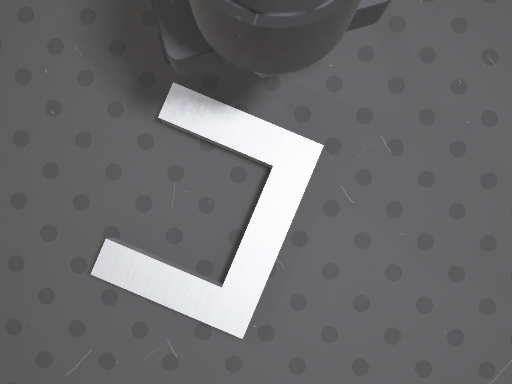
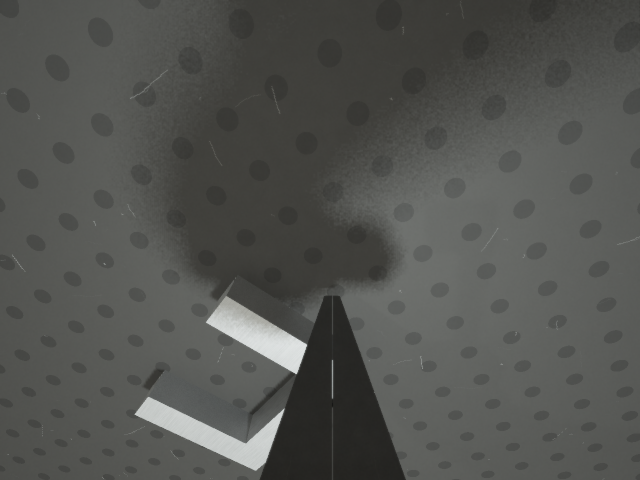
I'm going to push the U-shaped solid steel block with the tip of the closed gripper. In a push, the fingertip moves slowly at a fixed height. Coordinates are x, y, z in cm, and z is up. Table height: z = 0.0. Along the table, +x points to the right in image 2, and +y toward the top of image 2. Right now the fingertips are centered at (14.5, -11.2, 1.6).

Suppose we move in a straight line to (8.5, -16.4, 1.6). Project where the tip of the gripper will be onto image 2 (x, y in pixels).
(244, 358)

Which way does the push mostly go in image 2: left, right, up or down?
left

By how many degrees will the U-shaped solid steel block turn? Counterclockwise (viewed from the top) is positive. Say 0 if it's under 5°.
16

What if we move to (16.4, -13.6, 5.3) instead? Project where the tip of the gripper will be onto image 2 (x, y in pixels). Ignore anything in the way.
(365, 376)
